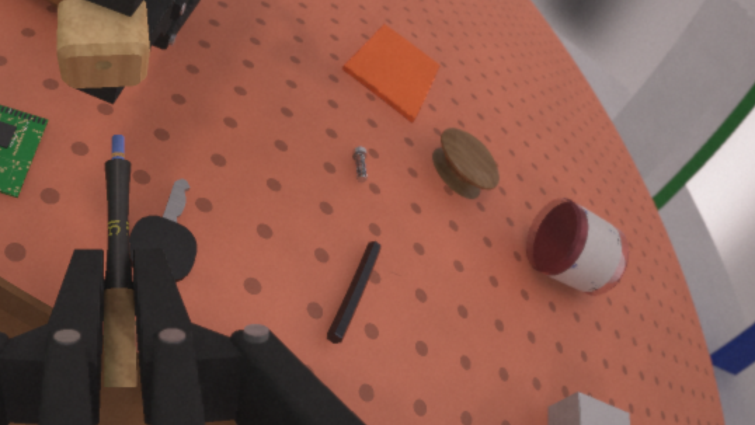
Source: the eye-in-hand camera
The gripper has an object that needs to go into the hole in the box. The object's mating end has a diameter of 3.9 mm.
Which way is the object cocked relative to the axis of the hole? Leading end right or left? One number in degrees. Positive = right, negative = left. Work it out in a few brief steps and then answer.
Leading end at (117, 137)
50 mm back along its center line: (119, 302)
If it were straight, that would be at (128, 304)
The difference has a component of 9.3 px left
At about 3.69 px/mm, that's 9.3 / 3.69 = 2.5 mm
Its back end leans asin(2.5 / 50) = 3° that way, so its leading end points right
Final answer: 3
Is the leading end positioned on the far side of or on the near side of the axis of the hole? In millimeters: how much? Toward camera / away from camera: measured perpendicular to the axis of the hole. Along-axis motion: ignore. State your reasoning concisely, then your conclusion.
Leading end at (117, 137), hole at (102, 65)
Gap along the axis ≈ 6.4 mm
Pushed straight in, it lands at (116, 118)
Its miss has a component of 52.7 px to the far side
Scale that way ≈ 1.6 px/mm
Offset = 52.7 / 1.6 = 32.9 mm
Final answer: Far side, 32.9 mm
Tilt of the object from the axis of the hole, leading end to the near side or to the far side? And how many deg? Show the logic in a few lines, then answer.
If it were straight, the object would be seen about 68° from end-on
It's seen about 62° from end-on
Its back end leans 68 - 62 = 6° to the near side, so its leading end points to the far side
Final answer: Far side, 6°
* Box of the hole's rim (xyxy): [94, 60, 111, 69]
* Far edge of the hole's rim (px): (103, 69)
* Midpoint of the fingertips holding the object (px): (118, 273)
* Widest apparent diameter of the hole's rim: 18 px
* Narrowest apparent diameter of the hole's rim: 9 px
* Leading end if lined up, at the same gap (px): (103, 88)
